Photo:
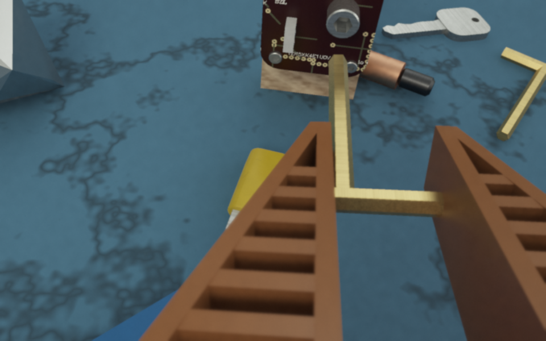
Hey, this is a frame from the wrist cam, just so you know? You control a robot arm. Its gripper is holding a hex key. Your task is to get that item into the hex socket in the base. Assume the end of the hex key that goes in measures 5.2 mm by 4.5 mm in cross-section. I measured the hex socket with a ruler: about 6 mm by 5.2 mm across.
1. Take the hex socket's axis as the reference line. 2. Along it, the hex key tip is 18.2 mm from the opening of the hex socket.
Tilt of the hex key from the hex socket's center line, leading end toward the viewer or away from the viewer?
Away
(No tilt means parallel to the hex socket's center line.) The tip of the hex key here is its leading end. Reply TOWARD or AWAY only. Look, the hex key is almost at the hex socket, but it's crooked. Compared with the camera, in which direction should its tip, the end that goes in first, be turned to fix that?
TOWARD
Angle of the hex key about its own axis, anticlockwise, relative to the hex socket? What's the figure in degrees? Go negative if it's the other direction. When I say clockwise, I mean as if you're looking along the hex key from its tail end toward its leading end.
5
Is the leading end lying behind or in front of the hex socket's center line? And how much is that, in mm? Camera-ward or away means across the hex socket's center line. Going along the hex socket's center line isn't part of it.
0 mm
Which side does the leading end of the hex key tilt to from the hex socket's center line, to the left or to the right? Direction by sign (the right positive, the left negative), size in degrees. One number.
-2
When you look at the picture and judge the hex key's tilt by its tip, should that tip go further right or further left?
The tip should go further right.
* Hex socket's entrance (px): (342, 25)
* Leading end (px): (337, 61)
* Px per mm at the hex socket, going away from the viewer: 2.9
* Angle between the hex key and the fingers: 11°
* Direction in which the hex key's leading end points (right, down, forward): [0.08, -0.67, 0.74]
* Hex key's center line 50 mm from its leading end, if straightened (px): (331, 200)
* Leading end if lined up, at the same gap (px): (341, 60)
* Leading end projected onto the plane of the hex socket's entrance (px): (339, 25)
